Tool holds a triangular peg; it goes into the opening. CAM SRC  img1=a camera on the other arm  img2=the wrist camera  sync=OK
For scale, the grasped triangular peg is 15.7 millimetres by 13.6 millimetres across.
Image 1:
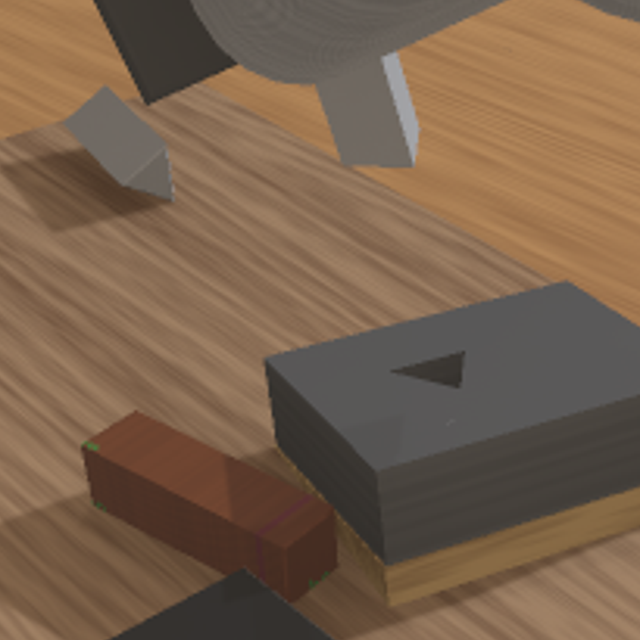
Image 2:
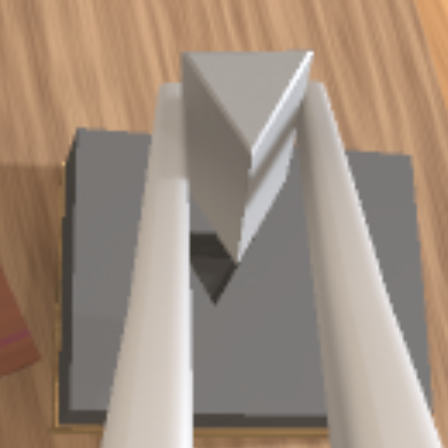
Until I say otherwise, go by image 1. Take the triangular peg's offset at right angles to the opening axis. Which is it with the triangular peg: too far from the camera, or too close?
Too close to the camera, 9.5 mm.

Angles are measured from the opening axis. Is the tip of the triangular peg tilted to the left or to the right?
The tip is tilted to the right.

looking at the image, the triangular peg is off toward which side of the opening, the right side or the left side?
the left side

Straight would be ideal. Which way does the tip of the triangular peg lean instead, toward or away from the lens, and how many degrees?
Away from the lens, 5°
